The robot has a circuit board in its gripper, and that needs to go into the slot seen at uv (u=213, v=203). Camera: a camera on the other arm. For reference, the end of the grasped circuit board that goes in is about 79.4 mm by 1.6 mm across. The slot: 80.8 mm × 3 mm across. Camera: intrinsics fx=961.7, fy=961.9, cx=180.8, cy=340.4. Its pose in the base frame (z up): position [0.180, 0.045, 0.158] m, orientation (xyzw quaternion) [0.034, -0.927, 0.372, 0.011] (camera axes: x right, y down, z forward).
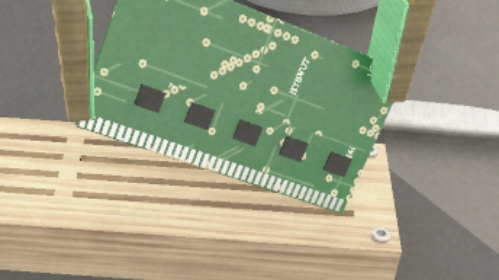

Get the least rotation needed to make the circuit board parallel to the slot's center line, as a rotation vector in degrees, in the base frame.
[-24, 18, 0]
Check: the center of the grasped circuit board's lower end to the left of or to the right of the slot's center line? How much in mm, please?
0.1 mm left
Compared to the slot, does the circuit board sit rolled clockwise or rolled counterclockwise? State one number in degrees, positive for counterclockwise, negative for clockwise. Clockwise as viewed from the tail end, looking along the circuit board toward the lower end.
13
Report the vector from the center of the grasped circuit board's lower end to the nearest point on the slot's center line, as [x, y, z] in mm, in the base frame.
[-0.3, -9.2, 0.0]
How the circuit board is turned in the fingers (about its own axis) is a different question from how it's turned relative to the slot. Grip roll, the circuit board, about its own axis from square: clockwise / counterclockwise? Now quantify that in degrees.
4 degrees counterclockwise
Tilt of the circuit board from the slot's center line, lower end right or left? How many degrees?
17 degrees left
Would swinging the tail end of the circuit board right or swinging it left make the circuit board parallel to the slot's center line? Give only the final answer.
Left
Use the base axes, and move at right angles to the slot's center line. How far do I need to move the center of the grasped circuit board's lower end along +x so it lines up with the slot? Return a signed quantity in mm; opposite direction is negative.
-0.3
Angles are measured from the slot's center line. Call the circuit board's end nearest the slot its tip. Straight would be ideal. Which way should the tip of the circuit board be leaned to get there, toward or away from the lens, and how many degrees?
Away from the lens, 25°
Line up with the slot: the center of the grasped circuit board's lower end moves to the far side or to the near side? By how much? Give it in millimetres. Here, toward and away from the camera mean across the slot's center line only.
9.2 mm to the far side
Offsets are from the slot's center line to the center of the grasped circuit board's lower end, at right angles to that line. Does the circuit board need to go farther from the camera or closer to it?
Farther from the camera, by 9.2 mm.
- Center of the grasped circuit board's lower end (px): (215, 172)
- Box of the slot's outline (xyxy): [73, 191, 352, 217]
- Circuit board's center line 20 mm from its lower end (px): (244, 100)
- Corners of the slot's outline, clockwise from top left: (74, 191), (351, 210), (352, 217), (73, 197)
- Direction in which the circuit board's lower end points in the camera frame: [-0.36, 0.86, 0.35]
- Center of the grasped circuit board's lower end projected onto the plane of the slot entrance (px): (211, 224)
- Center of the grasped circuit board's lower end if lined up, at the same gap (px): (217, 151)
